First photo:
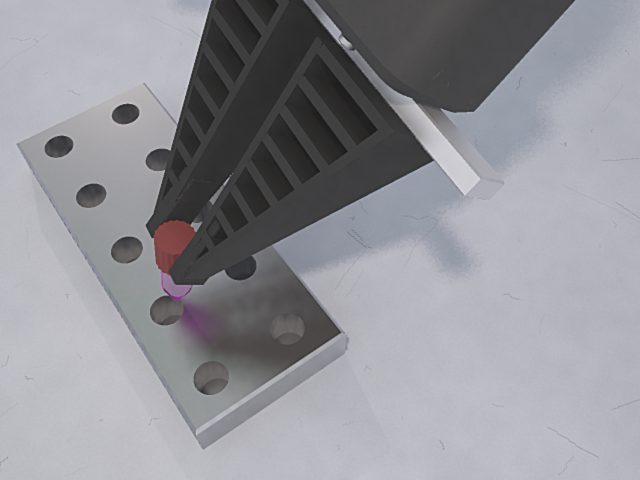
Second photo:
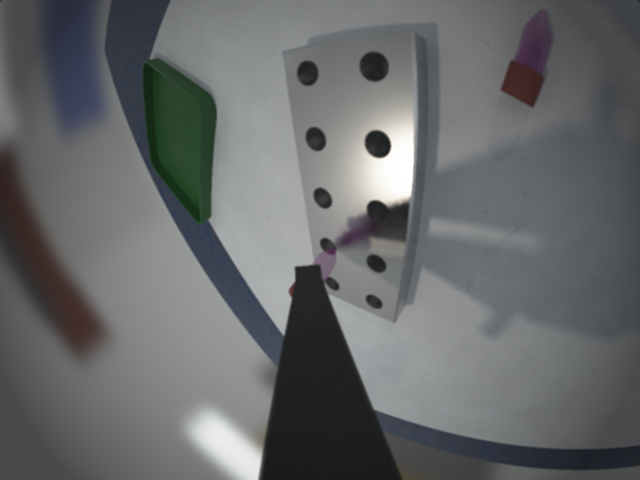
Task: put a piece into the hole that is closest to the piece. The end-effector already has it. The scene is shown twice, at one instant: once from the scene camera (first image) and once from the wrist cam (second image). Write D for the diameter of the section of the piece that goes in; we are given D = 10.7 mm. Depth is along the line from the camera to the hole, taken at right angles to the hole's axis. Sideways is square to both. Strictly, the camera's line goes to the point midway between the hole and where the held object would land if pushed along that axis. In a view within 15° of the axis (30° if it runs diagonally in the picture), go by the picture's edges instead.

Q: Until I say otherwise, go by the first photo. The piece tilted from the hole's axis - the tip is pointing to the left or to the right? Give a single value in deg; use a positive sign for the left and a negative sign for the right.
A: 9.0
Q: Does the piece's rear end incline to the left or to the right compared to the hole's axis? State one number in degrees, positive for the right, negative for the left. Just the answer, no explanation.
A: 9.0
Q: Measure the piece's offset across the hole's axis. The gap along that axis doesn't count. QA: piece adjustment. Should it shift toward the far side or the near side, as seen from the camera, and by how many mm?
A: Near side, 2 mm
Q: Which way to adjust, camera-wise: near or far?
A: Near.
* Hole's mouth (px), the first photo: (166, 310)
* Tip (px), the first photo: (178, 297)
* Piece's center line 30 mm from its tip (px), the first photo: (175, 249)
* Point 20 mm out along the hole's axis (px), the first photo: (155, 283)
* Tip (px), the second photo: (334, 249)
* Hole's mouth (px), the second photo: (328, 246)
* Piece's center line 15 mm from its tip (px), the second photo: (321, 267)
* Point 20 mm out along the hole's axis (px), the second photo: (306, 266)
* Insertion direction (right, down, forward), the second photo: [0.59, -0.53, 0.60]
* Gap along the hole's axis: 2 mm
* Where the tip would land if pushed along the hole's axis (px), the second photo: (335, 248)
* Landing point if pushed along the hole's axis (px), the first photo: (179, 300)
